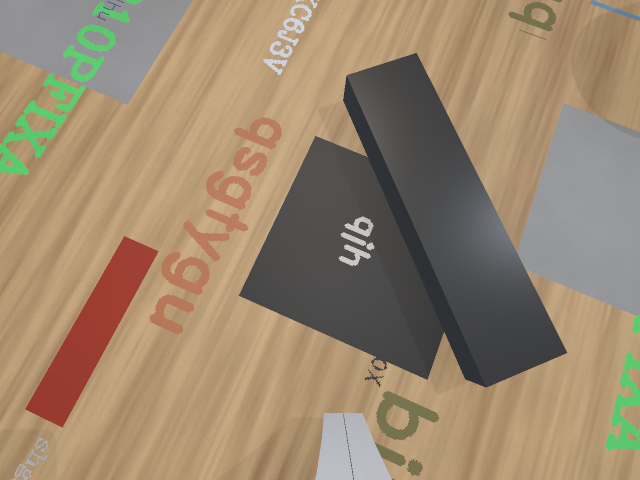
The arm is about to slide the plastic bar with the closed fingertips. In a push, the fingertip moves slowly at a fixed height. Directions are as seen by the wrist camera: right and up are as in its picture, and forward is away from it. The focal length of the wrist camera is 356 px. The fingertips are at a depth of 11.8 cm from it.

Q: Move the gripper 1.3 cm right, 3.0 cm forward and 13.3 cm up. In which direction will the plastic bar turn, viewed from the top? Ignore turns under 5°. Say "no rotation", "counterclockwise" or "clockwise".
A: clockwise
